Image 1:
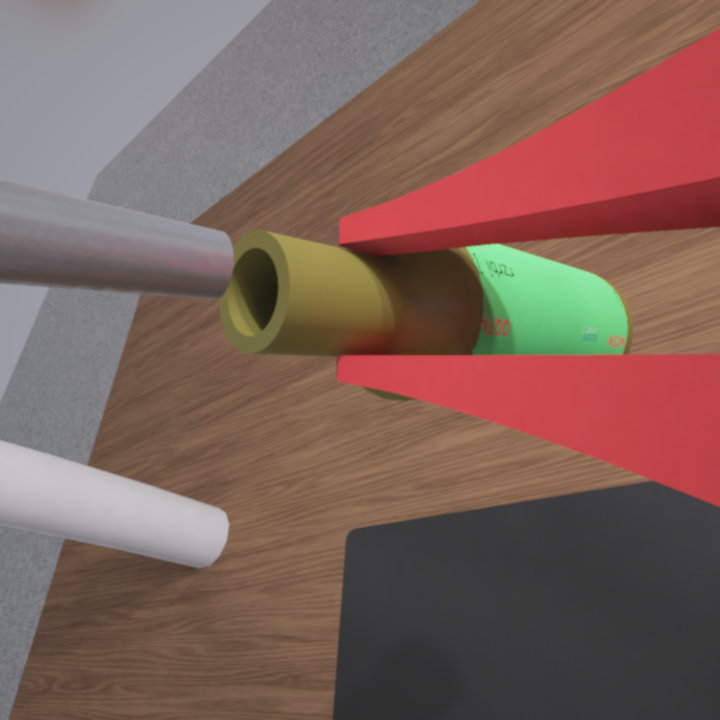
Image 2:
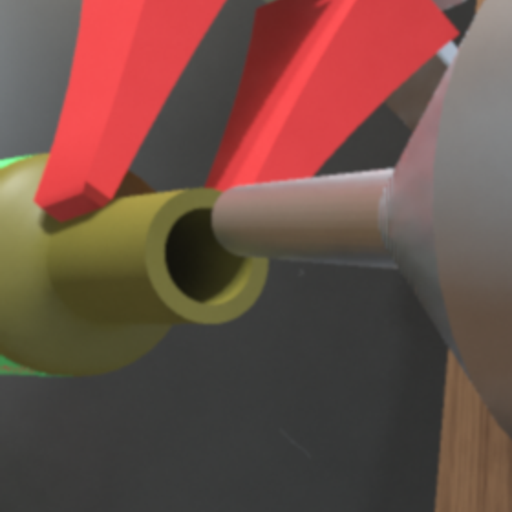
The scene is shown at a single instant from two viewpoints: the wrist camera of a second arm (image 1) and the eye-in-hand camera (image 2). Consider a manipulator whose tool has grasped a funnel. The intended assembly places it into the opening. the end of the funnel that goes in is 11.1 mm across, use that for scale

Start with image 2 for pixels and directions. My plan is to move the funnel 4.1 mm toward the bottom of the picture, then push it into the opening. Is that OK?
No. Swing the funnel's rear end 3 degrees toward the top of the picture and 3 degrees to the far side, pivoting on its tip. Then make that move, and slide it straight in.
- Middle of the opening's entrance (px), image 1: [251, 292]
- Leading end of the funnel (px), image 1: [217, 265]
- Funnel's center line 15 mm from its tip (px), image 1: [95, 246]
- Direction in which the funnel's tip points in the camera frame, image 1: [0.76, 0.03, 0.65]
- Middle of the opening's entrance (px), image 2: [210, 256]
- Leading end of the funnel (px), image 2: [244, 221]
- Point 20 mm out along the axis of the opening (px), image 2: [309, 249]
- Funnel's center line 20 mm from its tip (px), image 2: [344, 219]
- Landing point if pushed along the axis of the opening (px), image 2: [208, 224]
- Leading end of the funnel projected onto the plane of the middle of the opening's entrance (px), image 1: [265, 273]
